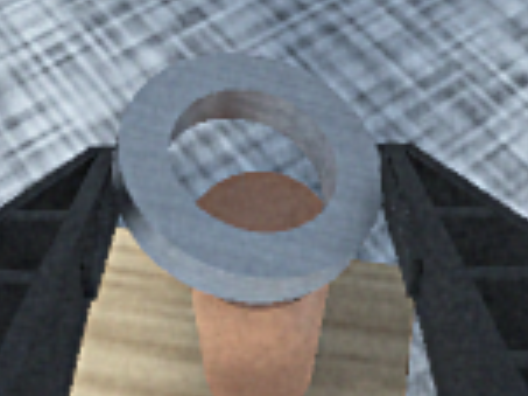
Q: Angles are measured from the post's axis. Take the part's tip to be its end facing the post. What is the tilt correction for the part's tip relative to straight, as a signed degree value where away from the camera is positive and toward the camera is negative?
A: +8°

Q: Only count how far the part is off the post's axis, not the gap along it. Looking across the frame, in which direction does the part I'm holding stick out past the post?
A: To the left.

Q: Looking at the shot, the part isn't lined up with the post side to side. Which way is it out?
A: Left

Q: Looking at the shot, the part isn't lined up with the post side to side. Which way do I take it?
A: Right

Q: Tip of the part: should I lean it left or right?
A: Right.

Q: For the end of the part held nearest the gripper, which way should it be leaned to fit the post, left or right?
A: left

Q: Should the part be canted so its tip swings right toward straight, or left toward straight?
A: Right

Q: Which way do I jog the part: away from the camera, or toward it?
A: toward

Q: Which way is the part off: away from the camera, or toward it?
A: away

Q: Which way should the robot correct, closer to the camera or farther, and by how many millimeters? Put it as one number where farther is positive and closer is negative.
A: -1.8 mm
